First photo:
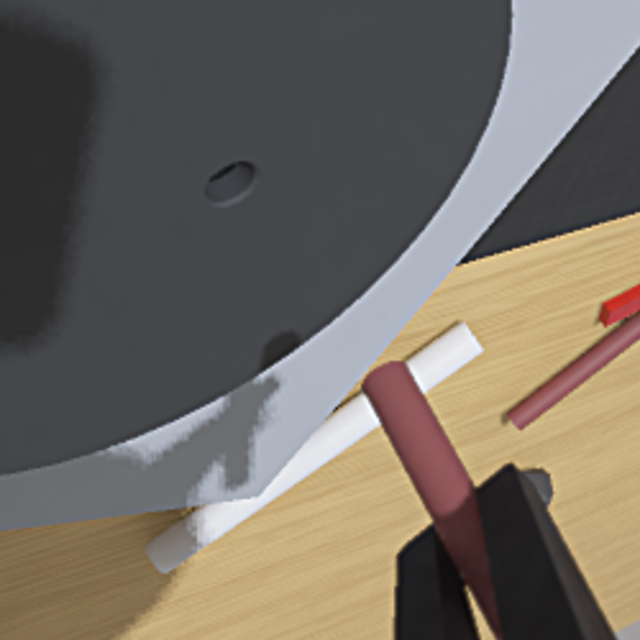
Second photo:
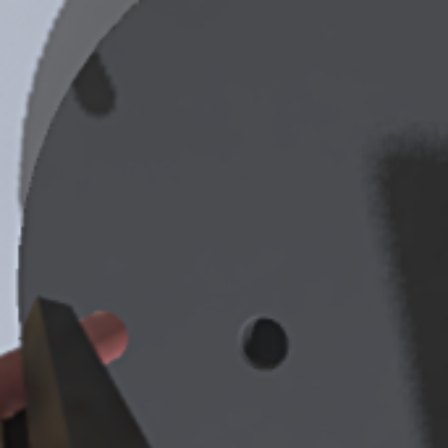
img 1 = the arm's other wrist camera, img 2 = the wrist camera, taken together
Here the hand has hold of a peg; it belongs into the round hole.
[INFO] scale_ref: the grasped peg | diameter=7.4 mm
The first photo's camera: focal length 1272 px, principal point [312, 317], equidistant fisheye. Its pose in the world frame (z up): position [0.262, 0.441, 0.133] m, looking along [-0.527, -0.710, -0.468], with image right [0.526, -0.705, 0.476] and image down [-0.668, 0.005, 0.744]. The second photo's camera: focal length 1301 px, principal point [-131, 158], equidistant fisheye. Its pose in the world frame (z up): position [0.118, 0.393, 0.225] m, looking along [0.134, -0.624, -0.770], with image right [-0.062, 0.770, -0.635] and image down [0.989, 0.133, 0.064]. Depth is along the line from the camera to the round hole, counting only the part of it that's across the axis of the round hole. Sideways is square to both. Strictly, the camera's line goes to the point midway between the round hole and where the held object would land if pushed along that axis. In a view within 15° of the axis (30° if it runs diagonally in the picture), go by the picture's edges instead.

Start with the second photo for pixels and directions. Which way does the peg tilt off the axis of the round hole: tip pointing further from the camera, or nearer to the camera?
further
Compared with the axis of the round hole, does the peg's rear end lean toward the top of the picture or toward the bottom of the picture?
down
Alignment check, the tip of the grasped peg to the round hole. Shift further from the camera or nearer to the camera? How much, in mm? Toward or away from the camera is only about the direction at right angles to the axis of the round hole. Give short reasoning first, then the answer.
The second photo: tip at [104, 335], round hole at [263, 342]
The first photo: tip at [384, 377], round hole at [231, 184]
Let g be the gap along the axis, d the offset away from the second photo's camera, and s the offset downward in the second photo
s ≈ -10.7 mm
In the second photo it looks 20.5 mm out along the axis: 0.42 g + 0.91 d + 0.05 s = 20.5
In the first photo it looks 34.5 mm out along the axis: 0.82 g + 0.21 d - 0.53 s = 34.5
Solving: g = 33.2 mm, d = 7.8 mm
Answer: 7.8 mm nearer
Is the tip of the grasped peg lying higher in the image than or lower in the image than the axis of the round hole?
higher
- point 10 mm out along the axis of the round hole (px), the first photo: [263, 233]
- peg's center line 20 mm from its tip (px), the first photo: [447, 491]
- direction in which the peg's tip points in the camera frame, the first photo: [-0.39, -0.75, 0.54]
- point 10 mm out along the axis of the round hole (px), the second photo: [239, 354]
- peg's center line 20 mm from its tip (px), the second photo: [46, 364]
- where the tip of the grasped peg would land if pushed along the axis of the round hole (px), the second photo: [199, 300]
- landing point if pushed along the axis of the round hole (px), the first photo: [276, 212]
